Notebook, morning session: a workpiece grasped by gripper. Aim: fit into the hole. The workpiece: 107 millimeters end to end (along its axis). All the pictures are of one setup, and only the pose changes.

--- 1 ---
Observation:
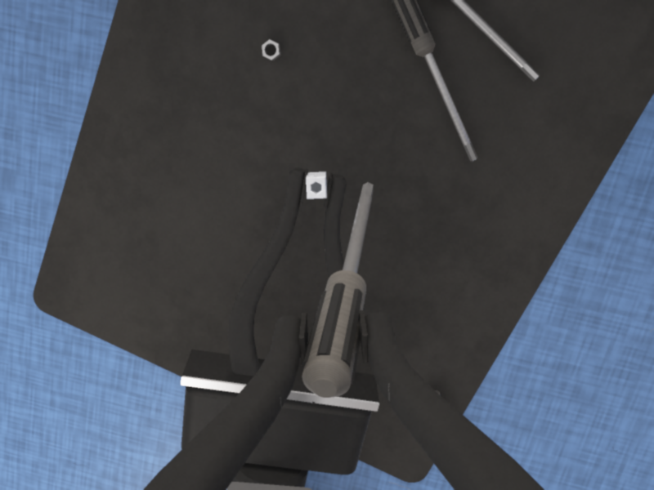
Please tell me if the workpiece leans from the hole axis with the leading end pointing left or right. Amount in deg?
Right, 9°
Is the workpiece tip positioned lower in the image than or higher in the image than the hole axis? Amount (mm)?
Higher, 1.8 mm
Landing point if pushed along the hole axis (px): x=366, y=183

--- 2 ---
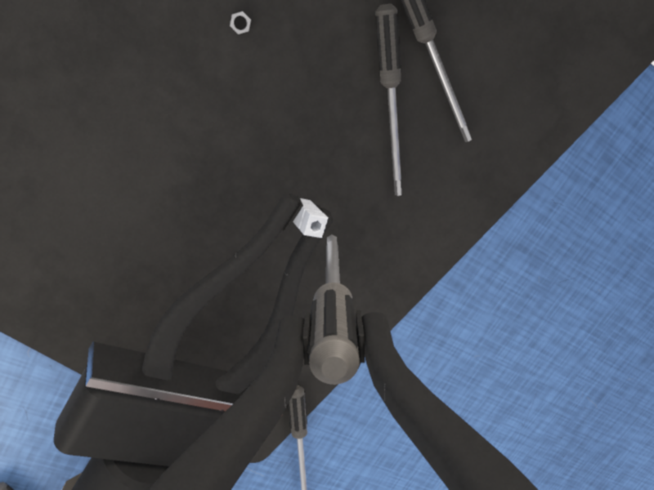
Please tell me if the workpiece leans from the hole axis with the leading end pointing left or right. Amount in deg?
Right, 20°
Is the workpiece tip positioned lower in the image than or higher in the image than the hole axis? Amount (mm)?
Lower, 5.6 mm
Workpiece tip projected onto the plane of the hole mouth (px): x=329, y=237

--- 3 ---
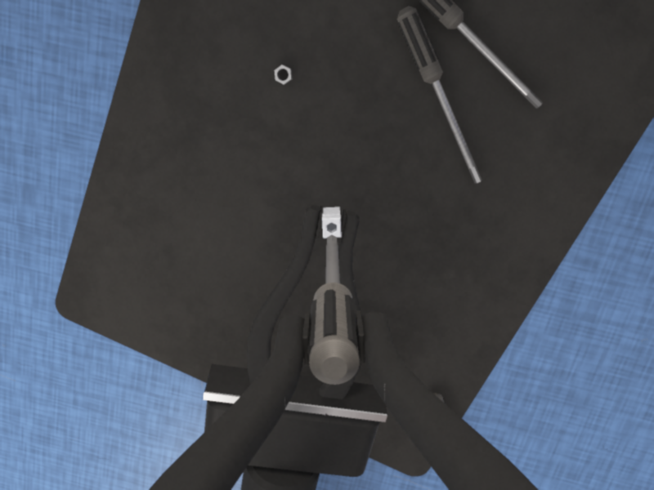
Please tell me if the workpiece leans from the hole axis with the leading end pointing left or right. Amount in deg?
0°
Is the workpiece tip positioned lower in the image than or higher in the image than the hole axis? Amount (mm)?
0.0 mm
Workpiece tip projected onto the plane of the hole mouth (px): x=331, y=228

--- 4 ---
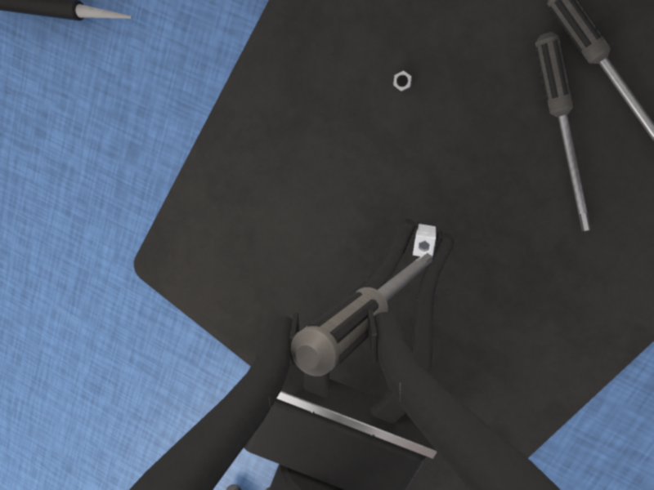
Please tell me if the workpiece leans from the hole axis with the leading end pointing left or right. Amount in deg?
Right, 14°
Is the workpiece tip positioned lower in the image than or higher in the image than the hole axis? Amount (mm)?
Lower, 1.5 mm
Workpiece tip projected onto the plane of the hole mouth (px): x=427, y=250
